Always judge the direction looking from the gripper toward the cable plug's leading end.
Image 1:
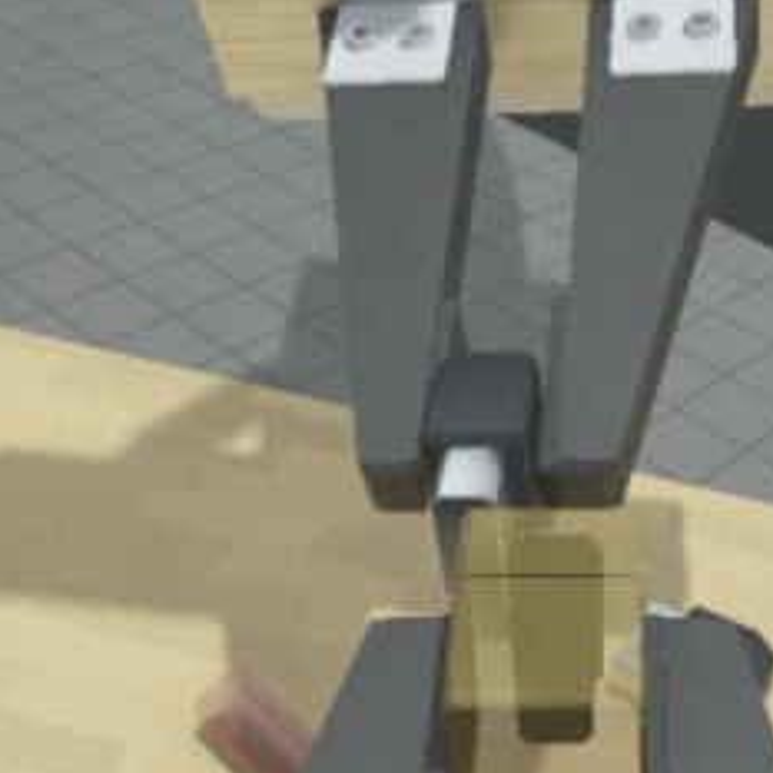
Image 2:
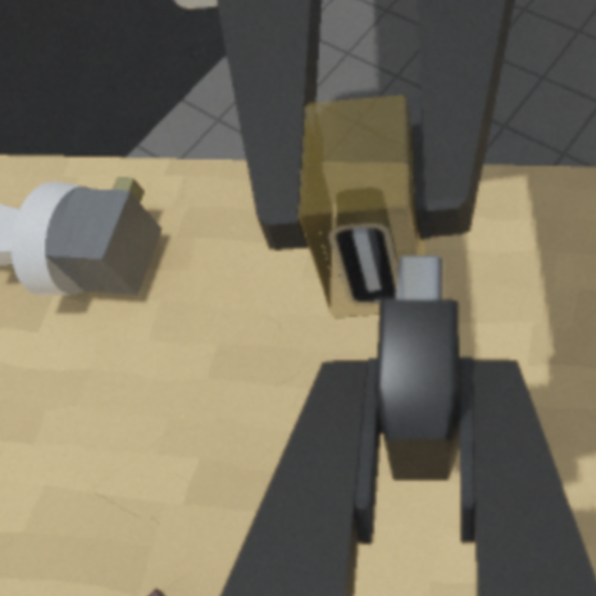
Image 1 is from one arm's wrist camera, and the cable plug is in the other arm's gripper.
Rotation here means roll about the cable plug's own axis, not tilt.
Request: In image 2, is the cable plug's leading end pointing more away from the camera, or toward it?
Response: Away
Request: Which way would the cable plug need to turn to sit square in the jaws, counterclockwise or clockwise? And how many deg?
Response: 0°
